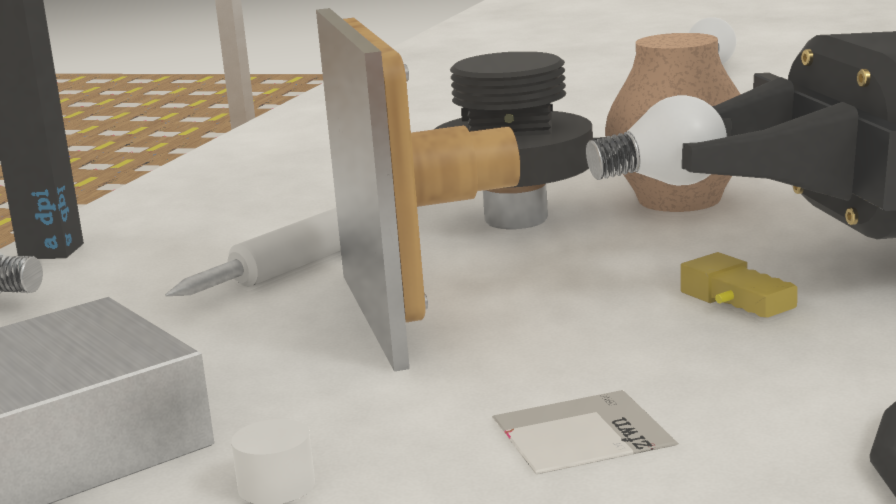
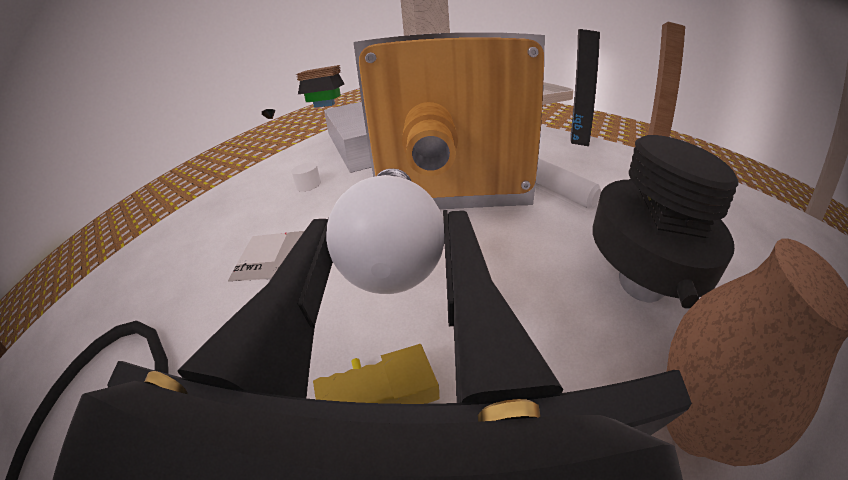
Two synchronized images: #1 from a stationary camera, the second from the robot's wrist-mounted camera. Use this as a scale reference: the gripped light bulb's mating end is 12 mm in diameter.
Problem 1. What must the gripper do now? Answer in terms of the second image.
Swing the gripped light bulb's rear end 5° to the far side, pivoting on its leading end. Shift the gripped light bulb 11.4 mm right and 2.7 mm to the near side. Then push it straight in.
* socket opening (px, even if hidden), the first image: (511, 156)
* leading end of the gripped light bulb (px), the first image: (593, 160)
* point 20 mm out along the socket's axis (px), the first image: (577, 147)
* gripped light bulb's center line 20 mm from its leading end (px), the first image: (658, 145)
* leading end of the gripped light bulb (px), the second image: (392, 186)
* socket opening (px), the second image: (430, 153)
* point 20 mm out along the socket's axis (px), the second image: (432, 179)
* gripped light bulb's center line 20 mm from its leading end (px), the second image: (388, 219)
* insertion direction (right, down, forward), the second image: [0.01, -0.61, 0.79]
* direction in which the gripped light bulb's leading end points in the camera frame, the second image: [-0.01, -0.54, 0.84]
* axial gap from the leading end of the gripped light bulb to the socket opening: 20.7 mm
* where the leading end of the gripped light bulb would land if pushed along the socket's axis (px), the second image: (397, 159)
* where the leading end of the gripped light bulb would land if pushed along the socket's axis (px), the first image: (523, 170)
